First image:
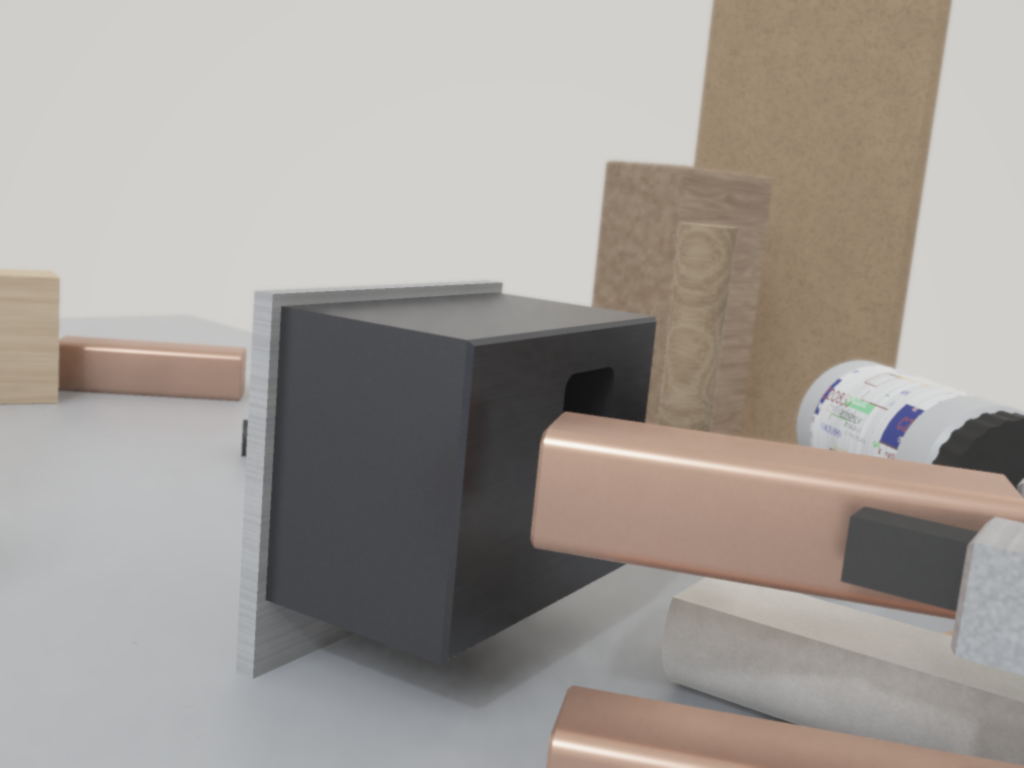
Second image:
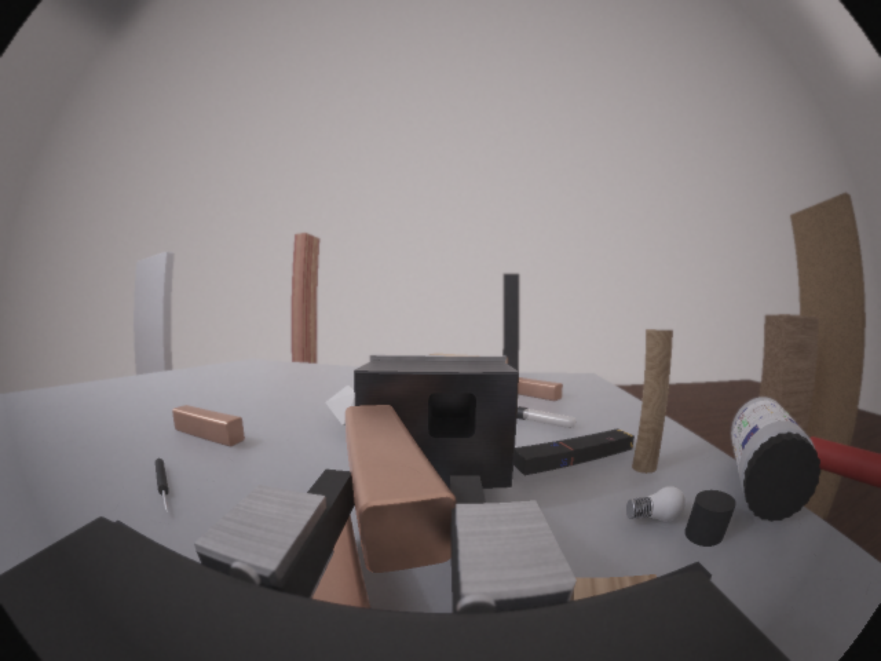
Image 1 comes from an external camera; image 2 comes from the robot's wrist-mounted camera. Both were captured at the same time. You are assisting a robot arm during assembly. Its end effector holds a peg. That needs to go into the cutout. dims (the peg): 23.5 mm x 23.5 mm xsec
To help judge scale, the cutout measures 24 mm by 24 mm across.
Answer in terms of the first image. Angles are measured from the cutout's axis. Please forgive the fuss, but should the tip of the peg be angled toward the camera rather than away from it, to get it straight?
No
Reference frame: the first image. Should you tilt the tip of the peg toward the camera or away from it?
away
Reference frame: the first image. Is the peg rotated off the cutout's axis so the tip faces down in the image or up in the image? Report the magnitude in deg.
4 degrees down
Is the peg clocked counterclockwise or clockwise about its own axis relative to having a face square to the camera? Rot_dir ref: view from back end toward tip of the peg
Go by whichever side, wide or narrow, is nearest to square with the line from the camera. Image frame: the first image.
Counterclockwise
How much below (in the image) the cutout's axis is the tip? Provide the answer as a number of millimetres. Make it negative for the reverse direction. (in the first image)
+13.5
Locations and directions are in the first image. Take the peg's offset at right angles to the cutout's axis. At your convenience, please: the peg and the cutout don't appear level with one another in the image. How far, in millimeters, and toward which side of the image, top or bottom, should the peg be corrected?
Toward the top, 13.5 mm
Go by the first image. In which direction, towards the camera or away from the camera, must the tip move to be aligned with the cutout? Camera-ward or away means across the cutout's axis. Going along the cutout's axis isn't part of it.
Away
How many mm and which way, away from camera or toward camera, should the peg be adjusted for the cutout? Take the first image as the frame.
37.2 mm away from the camera.
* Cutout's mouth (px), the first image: [586, 421]
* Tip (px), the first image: [547, 477]
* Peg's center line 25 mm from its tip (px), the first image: [674, 497]
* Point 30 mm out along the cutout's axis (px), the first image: [707, 446]
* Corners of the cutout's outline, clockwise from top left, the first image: [566, 375], [615, 365], [605, 462], [555, 480]
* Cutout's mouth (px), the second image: [452, 415]
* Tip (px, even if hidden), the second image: [369, 428]
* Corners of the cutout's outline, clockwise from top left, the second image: [428, 392], [476, 393], [474, 437], [428, 437]
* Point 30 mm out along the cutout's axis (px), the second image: [453, 436]
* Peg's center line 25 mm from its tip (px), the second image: [376, 448]
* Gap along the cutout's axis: 12.9 mm
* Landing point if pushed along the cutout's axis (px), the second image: [375, 420]
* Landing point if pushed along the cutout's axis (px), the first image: [492, 463]
